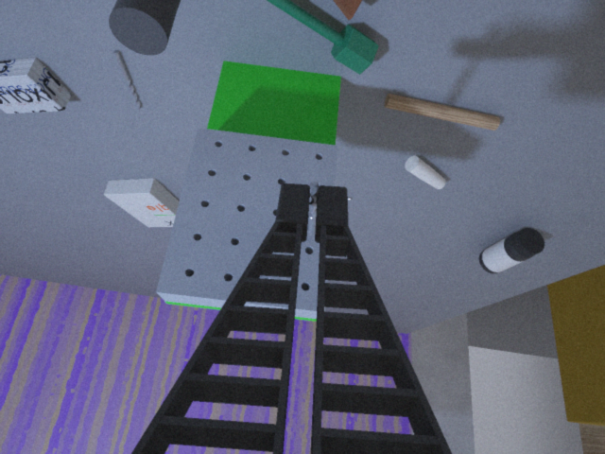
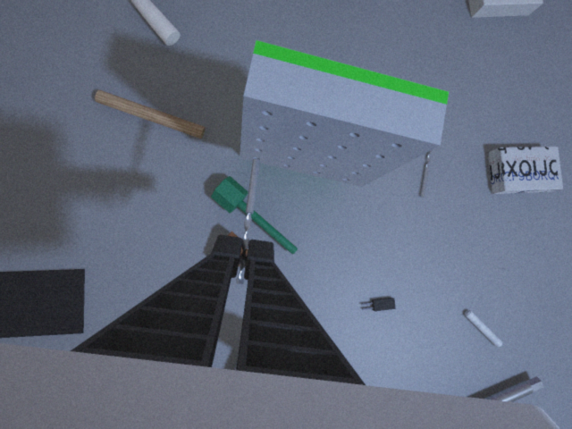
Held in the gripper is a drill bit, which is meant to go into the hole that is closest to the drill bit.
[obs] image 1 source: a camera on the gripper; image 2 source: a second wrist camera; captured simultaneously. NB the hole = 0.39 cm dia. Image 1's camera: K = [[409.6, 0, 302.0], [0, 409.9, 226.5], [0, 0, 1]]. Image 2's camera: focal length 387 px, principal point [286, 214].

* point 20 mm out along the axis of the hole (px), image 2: [253, 173]
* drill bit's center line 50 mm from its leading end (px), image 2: [240, 278]
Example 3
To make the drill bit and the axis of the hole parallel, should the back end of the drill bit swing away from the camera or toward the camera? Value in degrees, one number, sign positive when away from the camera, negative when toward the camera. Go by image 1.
7
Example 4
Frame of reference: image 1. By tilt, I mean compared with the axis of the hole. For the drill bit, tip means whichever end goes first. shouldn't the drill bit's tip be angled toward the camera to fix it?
yes
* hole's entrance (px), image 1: [309, 250]
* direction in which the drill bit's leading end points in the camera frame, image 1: [0.02, 0.31, 0.95]
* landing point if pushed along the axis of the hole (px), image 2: [262, 130]
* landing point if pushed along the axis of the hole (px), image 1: [310, 244]
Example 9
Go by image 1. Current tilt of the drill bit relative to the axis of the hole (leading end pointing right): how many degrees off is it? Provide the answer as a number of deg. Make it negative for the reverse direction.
4
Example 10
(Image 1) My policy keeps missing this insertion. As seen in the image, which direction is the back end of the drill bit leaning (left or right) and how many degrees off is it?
Left, 4 degrees
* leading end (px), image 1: [312, 233]
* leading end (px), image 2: [256, 159]
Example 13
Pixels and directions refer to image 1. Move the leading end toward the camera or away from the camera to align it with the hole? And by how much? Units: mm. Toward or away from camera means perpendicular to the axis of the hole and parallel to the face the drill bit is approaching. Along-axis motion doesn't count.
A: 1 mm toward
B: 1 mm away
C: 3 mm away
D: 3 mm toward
D
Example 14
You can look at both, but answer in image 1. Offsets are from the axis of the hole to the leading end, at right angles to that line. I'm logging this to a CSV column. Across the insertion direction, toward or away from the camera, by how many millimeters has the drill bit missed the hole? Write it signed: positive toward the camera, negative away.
-3
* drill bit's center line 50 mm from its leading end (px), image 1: [313, 186]
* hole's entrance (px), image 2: [263, 128]
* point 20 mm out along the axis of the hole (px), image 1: [313, 233]
